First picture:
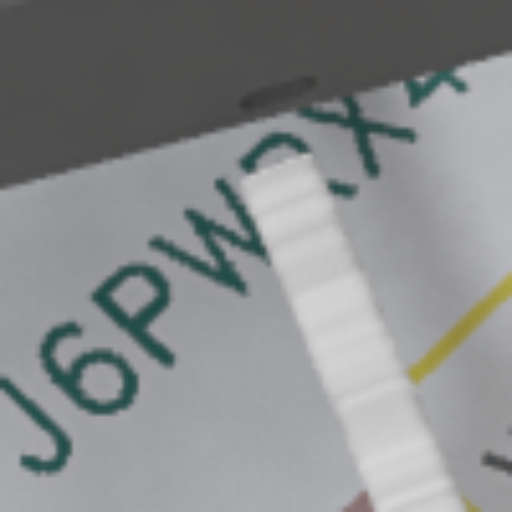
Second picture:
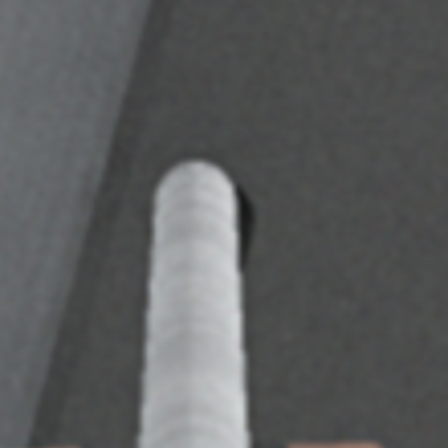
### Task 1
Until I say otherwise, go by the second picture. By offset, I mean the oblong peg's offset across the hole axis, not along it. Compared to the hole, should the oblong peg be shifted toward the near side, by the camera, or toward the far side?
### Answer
Toward the far side, 3.7 mm.
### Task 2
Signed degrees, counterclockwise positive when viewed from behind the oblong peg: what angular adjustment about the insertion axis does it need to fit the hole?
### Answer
-17
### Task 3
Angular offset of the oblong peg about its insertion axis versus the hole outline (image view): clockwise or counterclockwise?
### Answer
counterclockwise
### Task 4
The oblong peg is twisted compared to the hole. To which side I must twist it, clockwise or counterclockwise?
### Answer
Clockwise
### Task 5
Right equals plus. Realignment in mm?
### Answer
0.7 mm
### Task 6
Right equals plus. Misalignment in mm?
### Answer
-0.7 mm
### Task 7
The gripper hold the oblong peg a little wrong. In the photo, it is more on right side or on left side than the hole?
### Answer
Left side
